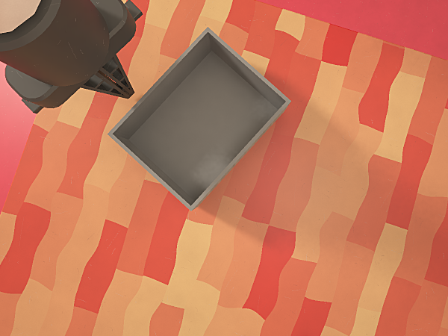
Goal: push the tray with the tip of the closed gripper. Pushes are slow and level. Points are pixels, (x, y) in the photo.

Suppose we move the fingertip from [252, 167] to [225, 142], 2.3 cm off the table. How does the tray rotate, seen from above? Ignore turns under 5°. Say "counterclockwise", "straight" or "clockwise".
straight
